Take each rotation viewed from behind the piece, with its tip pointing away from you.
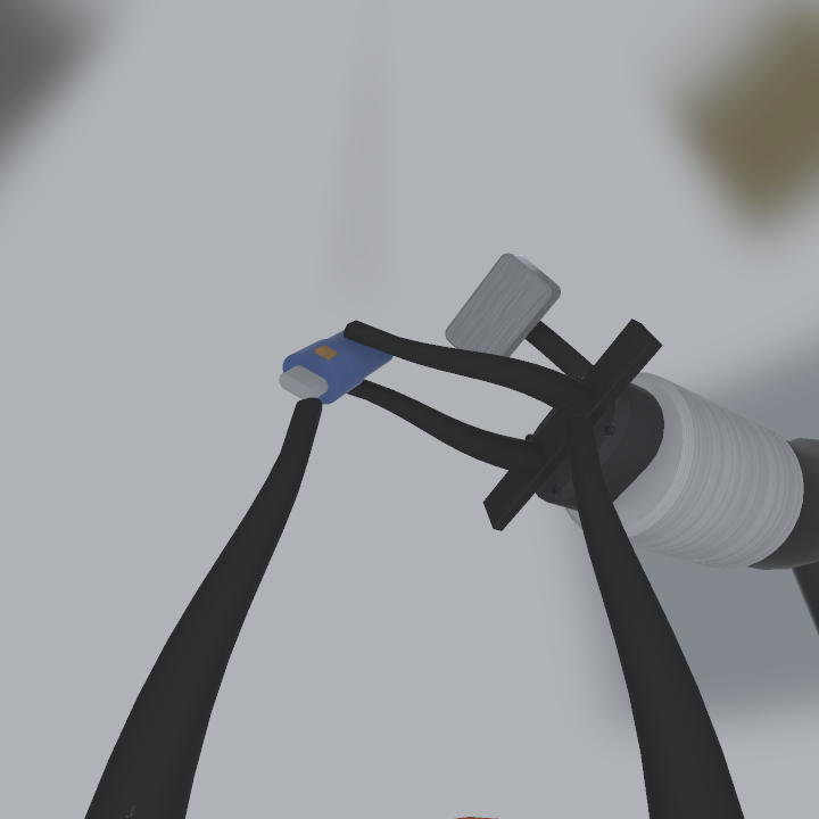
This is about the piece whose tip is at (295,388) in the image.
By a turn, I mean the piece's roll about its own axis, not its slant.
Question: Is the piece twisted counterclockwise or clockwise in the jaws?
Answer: clockwise
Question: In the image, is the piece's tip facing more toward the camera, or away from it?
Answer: toward
